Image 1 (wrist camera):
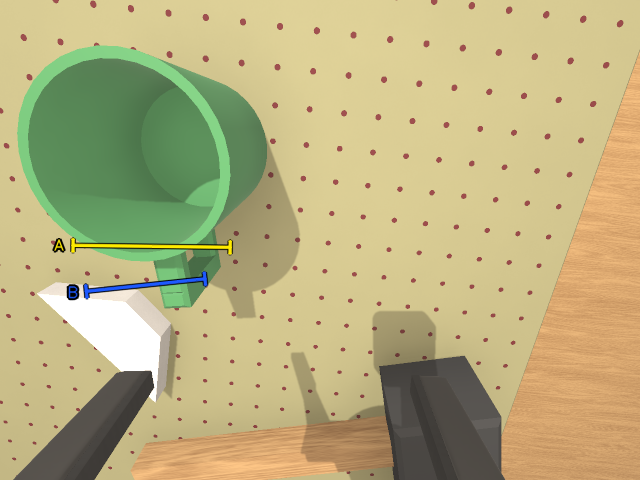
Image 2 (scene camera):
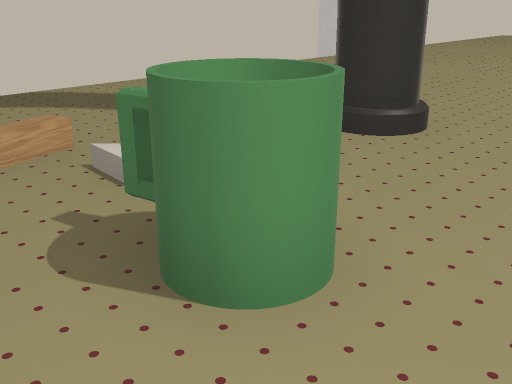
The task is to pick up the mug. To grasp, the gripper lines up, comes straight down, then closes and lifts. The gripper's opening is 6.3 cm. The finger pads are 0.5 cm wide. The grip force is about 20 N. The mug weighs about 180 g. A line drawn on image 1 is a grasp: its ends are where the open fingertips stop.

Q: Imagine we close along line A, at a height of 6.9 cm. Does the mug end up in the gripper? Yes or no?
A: No
